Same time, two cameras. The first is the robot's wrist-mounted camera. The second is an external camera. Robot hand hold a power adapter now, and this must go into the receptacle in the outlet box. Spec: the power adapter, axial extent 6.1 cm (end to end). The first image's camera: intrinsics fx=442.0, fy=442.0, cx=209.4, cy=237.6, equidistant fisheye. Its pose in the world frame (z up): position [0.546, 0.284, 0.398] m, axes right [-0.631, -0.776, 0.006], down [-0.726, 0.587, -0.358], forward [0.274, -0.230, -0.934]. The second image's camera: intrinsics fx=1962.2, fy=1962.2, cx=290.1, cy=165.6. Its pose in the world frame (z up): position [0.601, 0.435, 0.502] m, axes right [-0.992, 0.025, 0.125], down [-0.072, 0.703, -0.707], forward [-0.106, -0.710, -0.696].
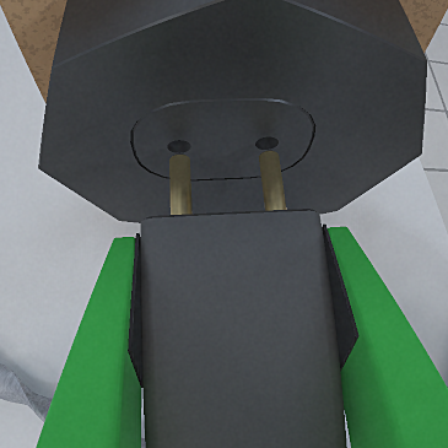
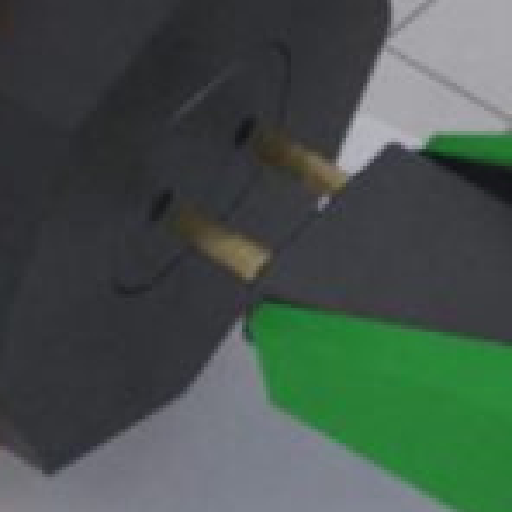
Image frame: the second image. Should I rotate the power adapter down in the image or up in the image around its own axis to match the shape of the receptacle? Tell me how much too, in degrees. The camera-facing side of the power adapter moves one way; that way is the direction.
0°
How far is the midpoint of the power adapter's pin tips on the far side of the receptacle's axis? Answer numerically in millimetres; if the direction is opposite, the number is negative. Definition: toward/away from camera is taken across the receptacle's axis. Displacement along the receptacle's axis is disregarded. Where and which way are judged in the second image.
0.0
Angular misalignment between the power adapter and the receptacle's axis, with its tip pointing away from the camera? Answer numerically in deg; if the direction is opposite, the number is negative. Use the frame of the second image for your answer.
0
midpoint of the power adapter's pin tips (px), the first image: (224, 155)
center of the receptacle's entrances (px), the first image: (223, 144)
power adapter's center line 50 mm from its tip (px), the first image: (242, 401)
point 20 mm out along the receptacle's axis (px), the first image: (230, 230)
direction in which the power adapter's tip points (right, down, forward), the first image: [-0.06, -0.93, 0.36]
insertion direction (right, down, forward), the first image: [-0.05, -0.93, 0.36]
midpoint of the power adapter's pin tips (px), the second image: (220, 178)
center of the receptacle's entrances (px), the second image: (203, 168)
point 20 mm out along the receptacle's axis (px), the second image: (326, 240)
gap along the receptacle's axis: 2.8 mm
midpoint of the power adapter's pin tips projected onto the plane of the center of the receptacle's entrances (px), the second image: (203, 168)
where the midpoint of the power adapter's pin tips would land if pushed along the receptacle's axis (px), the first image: (223, 144)
